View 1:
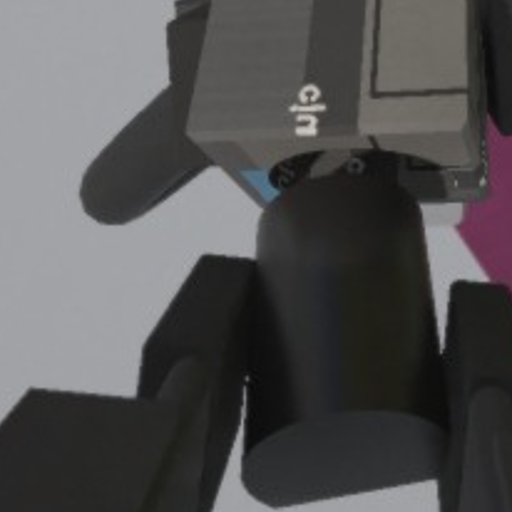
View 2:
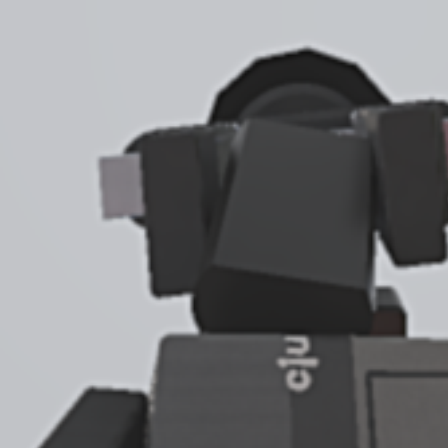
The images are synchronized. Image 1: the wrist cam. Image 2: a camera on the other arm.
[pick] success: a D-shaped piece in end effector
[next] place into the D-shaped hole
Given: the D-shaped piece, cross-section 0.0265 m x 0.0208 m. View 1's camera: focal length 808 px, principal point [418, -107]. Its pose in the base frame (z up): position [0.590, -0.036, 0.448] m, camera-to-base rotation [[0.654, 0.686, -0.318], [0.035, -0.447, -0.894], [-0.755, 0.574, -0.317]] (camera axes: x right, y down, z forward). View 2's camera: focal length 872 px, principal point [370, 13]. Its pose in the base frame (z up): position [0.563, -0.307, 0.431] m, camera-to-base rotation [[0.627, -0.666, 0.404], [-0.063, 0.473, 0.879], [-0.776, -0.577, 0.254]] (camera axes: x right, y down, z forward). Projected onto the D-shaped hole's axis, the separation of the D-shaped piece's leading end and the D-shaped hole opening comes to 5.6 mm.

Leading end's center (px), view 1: [340, 228]
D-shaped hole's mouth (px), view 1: [362, 182]
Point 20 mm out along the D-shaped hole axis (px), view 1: [354, 323]
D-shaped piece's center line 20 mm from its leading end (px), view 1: [345, 354]
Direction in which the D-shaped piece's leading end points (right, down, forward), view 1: [-0.11, -0.52, 0.85]
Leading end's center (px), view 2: [282, 313]
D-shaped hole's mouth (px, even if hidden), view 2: [305, 365]
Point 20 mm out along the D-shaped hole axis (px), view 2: [302, 236]
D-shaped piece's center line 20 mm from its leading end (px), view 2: [296, 216]
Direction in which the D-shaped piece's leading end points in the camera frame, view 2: [-0.03, 0.49, -0.87]
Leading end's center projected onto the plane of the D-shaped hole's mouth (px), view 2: [282, 353]
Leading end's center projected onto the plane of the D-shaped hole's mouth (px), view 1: [343, 193]
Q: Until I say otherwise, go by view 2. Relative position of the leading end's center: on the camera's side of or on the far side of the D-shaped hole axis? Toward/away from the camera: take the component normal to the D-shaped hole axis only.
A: Camera's side
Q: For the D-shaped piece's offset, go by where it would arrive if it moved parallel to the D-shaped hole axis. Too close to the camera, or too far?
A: Too close.
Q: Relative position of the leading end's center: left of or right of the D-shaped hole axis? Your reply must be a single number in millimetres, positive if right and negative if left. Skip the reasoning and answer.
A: -3.3
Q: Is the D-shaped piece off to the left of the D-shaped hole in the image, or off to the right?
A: It's off to the left.
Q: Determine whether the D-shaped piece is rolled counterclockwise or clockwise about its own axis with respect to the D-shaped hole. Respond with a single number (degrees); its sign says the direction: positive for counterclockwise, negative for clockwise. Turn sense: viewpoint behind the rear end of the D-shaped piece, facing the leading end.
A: -3
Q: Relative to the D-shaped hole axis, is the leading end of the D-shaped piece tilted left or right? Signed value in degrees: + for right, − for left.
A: -7
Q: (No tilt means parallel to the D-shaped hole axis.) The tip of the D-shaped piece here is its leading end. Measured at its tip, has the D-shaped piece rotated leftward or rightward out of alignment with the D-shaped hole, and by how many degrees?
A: Leftward, 7°
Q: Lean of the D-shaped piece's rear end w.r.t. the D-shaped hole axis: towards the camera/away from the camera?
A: Away
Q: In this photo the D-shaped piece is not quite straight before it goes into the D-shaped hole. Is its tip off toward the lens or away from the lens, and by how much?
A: Toward the lens, 21°
